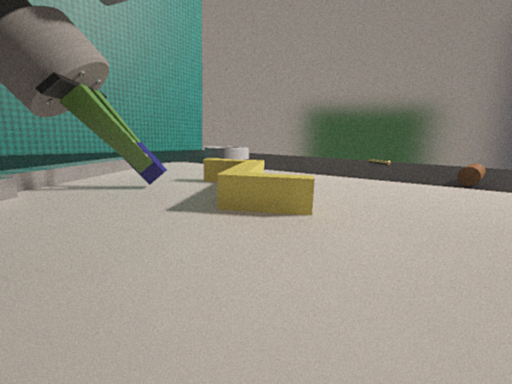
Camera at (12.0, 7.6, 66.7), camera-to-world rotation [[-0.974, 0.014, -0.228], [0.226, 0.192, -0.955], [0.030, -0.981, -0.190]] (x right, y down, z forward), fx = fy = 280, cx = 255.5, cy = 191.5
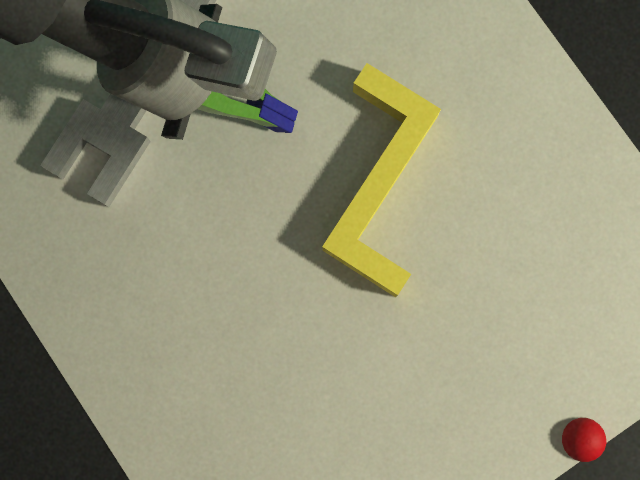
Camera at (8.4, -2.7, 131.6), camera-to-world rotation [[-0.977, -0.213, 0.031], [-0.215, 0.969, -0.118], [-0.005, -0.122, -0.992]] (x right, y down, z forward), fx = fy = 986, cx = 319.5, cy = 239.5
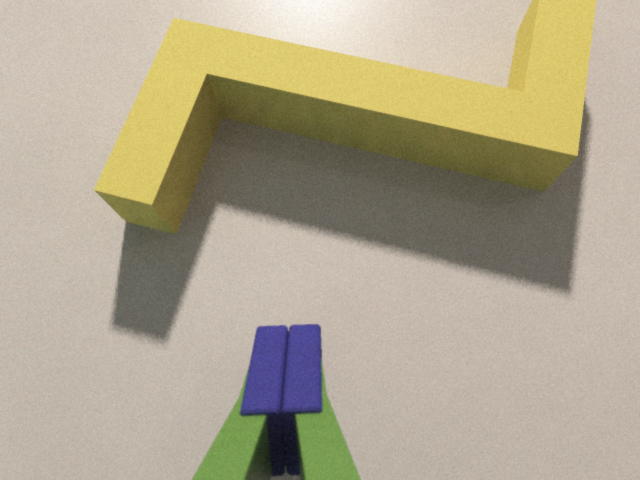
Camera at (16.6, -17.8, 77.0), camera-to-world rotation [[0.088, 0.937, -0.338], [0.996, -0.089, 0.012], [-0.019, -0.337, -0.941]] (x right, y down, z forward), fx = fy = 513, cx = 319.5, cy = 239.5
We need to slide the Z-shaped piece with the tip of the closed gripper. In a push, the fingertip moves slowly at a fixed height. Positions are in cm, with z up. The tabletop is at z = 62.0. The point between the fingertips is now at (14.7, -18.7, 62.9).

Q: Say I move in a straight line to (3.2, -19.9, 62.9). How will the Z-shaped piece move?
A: It slides, and turns clockwise by about 25° (seen from above).

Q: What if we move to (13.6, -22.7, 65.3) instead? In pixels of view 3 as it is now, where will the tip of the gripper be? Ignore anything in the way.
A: (108, 307)
